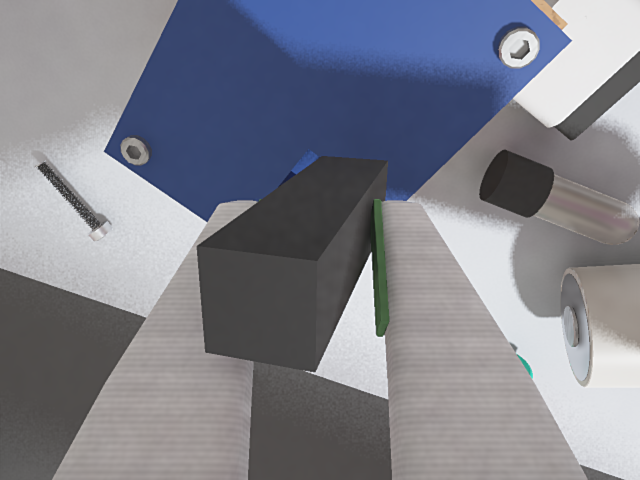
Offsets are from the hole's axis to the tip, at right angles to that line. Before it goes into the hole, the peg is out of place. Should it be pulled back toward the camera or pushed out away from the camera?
Pushed out
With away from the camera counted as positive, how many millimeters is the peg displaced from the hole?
-6.9 mm
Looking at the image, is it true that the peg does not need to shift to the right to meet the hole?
Yes
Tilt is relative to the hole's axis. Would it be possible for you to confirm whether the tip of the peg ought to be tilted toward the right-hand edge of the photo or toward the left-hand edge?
It ought to be tilted toward the left-hand edge.
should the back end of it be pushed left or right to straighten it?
right
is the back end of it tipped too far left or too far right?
left
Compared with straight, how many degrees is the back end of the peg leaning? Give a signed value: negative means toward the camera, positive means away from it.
-11°
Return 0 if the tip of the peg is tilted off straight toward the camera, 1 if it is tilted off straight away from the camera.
1
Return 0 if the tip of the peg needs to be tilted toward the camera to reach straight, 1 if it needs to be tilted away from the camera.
0
